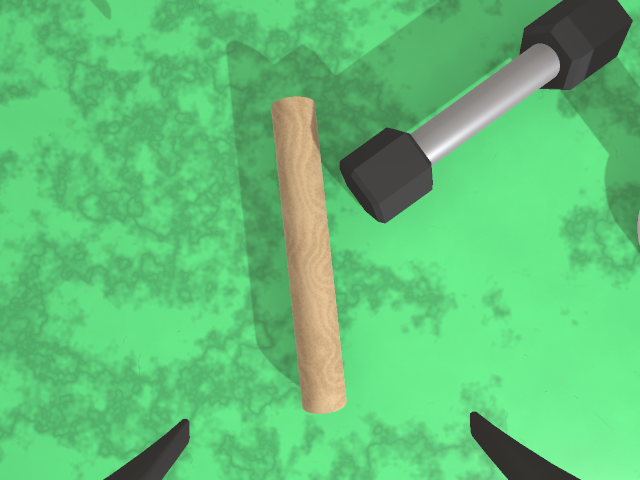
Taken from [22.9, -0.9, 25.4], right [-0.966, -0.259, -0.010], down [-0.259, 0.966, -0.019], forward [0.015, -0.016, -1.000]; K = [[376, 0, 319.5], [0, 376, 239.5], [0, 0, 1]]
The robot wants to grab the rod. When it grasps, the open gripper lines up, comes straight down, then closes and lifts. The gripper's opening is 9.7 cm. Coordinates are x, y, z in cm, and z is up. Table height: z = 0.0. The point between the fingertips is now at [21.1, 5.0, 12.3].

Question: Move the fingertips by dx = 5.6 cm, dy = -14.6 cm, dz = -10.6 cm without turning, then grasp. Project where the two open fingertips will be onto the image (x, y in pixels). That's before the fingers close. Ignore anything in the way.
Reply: [224, 103] and [377, 97]

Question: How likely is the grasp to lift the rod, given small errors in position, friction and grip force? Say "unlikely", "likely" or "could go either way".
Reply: could go either way

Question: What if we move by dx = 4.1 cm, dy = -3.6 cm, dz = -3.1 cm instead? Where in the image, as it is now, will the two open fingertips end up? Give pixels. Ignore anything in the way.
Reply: [145, 288] and [369, 282]

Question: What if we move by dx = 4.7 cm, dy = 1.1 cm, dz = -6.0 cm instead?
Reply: [137, 370] and [328, 364]

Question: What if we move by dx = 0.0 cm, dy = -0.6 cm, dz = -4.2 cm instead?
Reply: [225, 373] and [437, 368]

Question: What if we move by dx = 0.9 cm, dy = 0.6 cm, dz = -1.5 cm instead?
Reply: [176, 420] and [428, 414]

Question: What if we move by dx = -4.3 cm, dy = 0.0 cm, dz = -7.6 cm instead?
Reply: [313, 383] and [491, 378]

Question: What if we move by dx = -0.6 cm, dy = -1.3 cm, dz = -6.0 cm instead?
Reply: [249, 351] and [441, 346]

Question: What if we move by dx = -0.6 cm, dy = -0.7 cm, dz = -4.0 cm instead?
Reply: [237, 376] and [452, 371]
